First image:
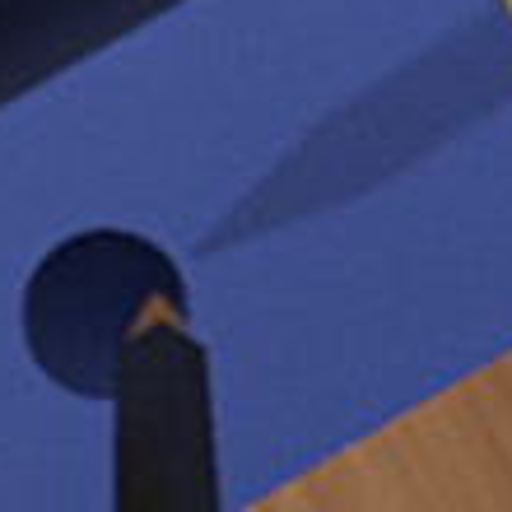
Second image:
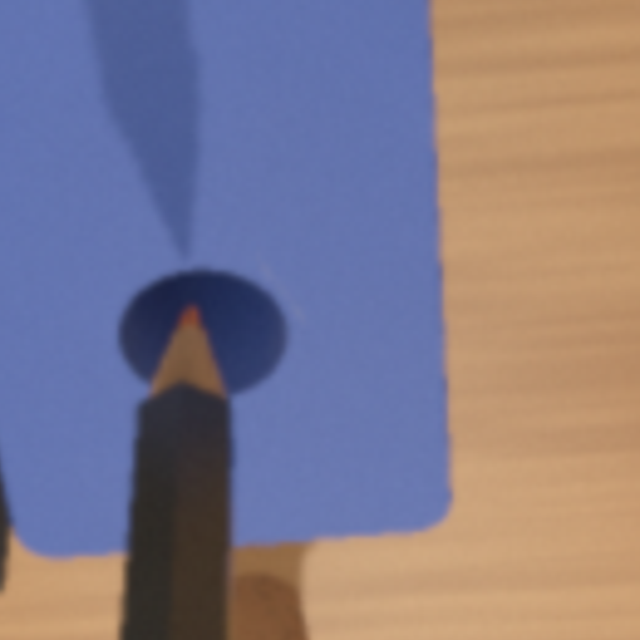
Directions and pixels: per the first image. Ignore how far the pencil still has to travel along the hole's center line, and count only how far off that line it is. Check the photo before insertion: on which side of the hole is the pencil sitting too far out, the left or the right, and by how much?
The right, 5 mm
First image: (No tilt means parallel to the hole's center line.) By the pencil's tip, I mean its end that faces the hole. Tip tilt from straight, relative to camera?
2° away from the camera.
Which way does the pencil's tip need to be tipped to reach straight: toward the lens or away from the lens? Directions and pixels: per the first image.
Toward the lens, by 2°.
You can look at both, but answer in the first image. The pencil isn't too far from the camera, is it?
No, it isn't.
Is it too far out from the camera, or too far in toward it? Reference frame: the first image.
Too far in toward the camera, 3 mm.
